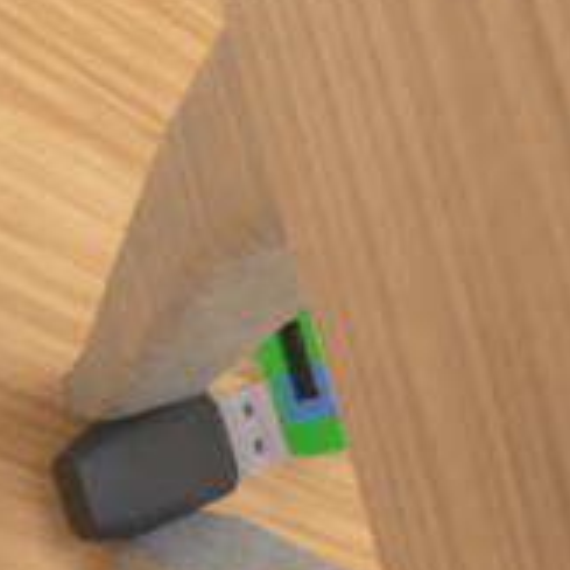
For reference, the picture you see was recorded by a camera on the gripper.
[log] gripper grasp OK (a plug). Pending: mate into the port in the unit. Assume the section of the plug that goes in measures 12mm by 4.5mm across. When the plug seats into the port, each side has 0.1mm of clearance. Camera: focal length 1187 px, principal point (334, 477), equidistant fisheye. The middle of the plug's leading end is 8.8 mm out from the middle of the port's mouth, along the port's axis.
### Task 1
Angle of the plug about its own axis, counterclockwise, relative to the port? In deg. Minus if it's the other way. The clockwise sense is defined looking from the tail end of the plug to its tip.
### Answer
0.0
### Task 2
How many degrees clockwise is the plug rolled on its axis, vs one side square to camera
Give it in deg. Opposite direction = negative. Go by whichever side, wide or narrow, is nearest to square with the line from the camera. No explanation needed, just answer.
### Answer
6.8
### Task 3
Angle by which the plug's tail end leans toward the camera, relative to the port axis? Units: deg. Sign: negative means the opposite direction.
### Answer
0.3
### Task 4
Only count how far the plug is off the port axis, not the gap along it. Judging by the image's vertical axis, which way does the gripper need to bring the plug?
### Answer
Up
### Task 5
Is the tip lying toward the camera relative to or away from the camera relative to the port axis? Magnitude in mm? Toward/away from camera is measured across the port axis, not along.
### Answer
away, 2 mm
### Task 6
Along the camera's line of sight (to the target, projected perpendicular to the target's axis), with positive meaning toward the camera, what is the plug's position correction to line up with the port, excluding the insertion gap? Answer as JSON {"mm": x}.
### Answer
{"mm": 2}
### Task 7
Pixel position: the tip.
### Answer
(267, 420)
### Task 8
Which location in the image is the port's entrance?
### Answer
(297, 361)
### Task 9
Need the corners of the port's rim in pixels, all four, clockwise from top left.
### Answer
(274, 325), (297, 318), (320, 398), (296, 403)
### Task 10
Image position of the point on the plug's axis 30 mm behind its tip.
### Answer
(119, 480)
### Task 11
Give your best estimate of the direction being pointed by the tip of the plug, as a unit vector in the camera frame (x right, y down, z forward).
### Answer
[0.58, -0.29, 0.76]
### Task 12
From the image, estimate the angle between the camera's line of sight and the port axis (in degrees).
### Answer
40.4 deg
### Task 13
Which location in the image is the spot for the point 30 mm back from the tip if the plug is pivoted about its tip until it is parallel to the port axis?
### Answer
(116, 476)
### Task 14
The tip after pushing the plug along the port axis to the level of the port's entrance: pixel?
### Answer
(304, 406)
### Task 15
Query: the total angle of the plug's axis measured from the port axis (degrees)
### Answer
1.2 deg
